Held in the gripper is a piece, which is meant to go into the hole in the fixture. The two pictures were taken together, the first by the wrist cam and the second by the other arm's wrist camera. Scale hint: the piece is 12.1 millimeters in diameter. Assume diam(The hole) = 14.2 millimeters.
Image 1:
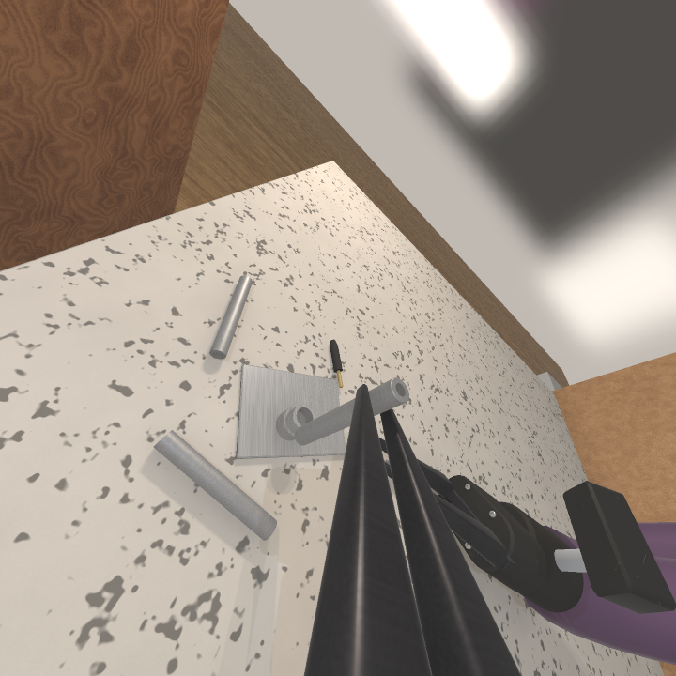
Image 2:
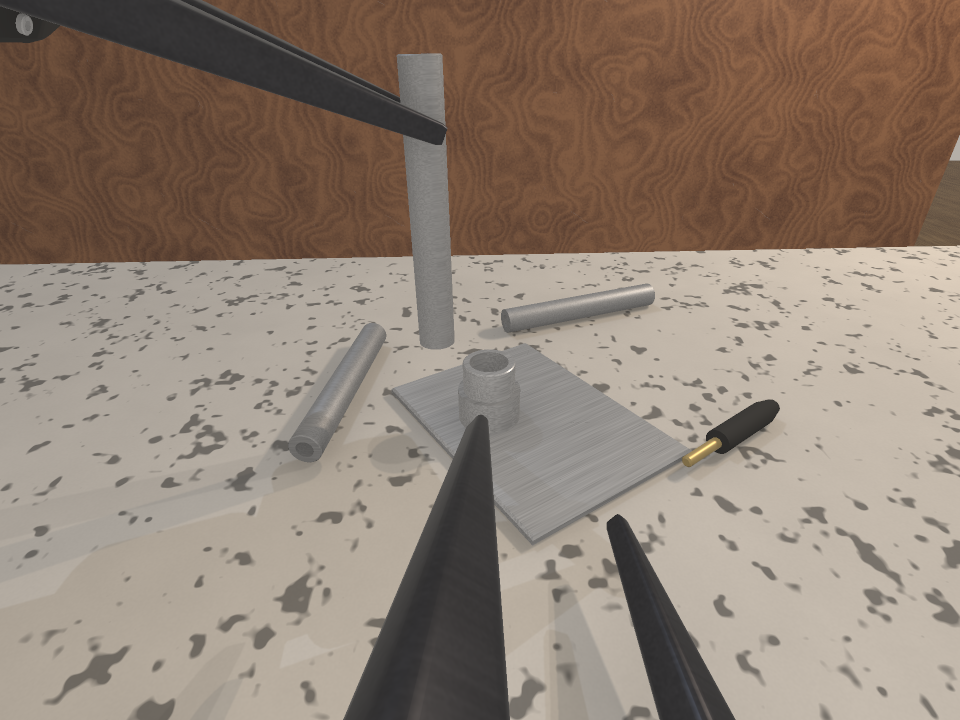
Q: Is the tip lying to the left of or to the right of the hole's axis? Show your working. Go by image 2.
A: Tip at [437, 341], hole at [489, 361]
Gap along the axis ≈ 9.4 mm
Pushed straight in, it lands at [438, 364]
Its miss has a component of 50.4 px left
Scale that way ≈ 2.79 px/mm
Offset = 50.4 / 2.79 = 18.1 mm
Final answer: Left

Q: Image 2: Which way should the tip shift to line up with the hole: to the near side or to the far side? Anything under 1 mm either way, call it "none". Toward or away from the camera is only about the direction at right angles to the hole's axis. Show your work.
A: Image 2: tip at [437, 341], hole at [489, 361]
Image 1: tip at [302, 435], hole at [304, 416]
Let g be the gap along the axis, d the offset away from image 2's camera, and s the offset to the right in image 2
s ≈ -18.1 mm
In image 2 it looks 7.3 mm out along the axis: 0.86 g + 0.51 d + 0.03 s = 7.3
In image 1 it looks 10.1 mm across the axis (down is positive): -0.84 d - 0.54 s = 10.1
Solving: g = 9.3 mm, d = -0.4 mm
Final answer: none

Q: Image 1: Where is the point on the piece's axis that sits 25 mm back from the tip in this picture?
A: [323, 425]

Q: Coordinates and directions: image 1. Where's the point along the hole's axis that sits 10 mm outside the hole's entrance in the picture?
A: [312, 412]

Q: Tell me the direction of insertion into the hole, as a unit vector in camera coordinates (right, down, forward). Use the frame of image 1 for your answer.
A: [-0.60, 0.48, 0.64]

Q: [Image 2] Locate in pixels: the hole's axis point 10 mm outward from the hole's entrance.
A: [488, 337]

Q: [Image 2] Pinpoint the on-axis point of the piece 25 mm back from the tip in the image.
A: [433, 273]

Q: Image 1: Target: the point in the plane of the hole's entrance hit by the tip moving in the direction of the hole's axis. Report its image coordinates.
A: [295, 439]

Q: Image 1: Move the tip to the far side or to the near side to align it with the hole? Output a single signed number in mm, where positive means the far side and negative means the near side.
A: +14.5

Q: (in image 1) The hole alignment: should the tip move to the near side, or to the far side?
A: Far side
